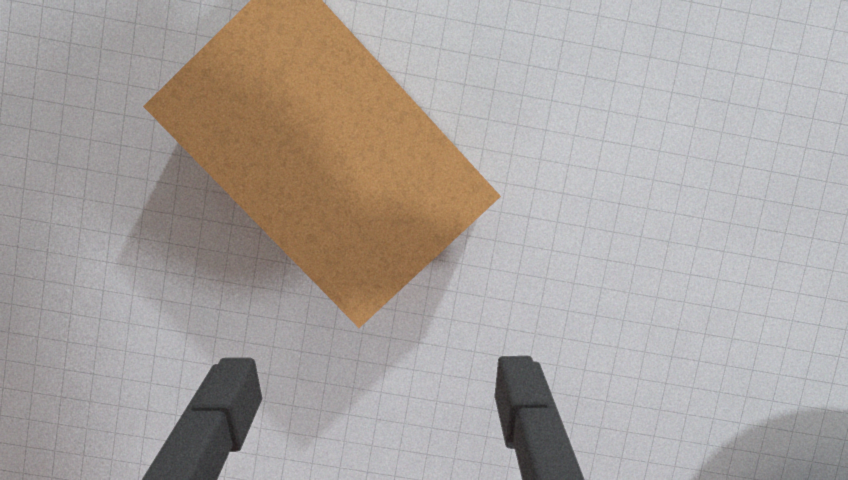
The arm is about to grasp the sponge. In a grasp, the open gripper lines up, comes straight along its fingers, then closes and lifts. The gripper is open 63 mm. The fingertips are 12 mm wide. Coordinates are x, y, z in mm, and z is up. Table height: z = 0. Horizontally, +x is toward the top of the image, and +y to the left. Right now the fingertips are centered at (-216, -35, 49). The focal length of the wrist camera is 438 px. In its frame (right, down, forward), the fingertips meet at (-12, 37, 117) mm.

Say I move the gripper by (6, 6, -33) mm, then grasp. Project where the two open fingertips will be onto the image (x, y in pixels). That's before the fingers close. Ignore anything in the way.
(274, 323) and (460, 322)

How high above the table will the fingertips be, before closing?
16 mm

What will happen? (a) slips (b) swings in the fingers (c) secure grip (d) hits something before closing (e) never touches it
a
